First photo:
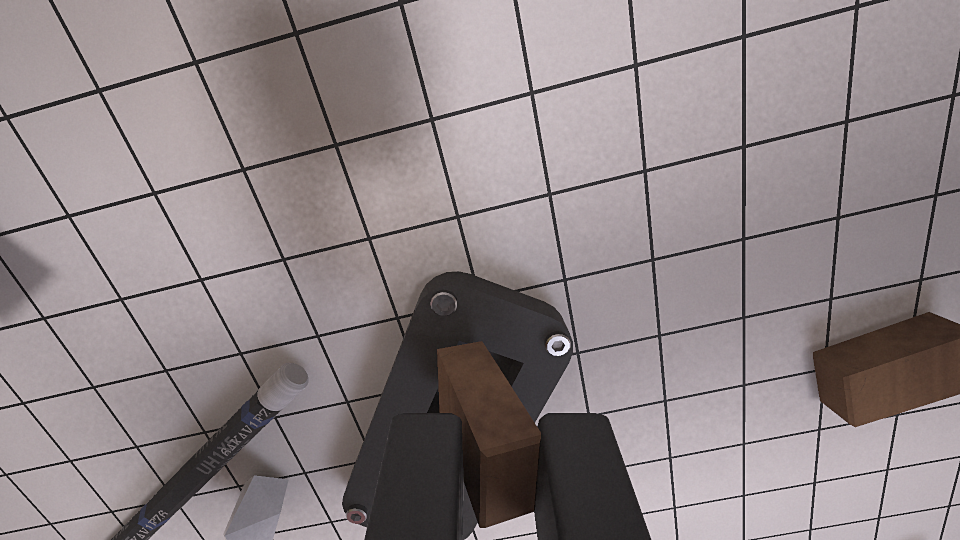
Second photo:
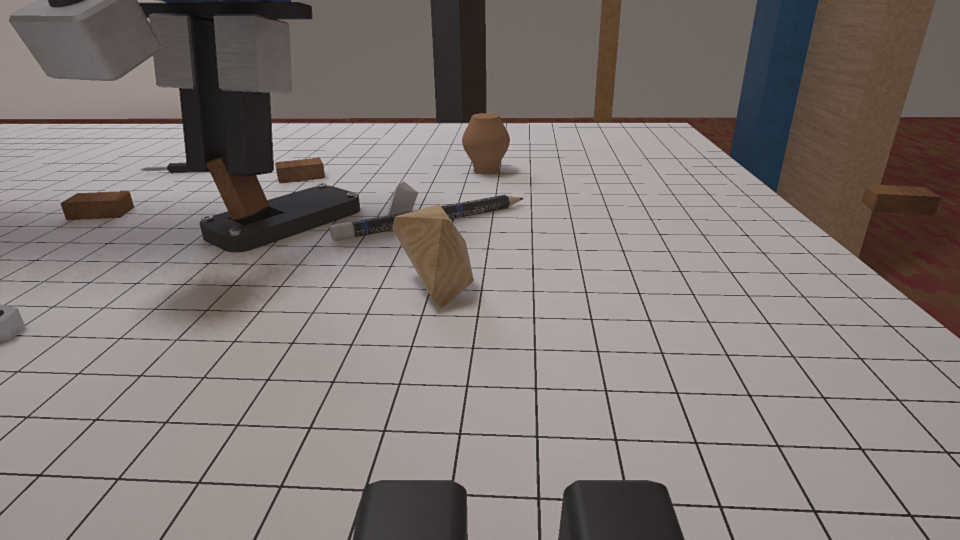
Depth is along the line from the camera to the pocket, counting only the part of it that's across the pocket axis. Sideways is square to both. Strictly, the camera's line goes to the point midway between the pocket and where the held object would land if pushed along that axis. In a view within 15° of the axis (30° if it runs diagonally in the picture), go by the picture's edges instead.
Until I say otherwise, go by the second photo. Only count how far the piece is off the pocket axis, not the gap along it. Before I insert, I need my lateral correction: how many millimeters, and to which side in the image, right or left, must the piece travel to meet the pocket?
2.3 mm, right
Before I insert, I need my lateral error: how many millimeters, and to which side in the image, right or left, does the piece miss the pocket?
2.3 mm, left
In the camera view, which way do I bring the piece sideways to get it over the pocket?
To the right
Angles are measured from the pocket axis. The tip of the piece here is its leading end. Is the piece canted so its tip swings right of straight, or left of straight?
Right
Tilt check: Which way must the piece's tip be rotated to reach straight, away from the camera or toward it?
The tip must be rotated 13° away from the camera.
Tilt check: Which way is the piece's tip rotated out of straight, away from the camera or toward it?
The tip is rotated 13° toward the camera.
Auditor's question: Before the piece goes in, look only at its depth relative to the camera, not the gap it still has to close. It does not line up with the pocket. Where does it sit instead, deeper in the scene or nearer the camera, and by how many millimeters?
Nearer the camera, 7.6 mm
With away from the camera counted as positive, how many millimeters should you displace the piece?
7.6 mm
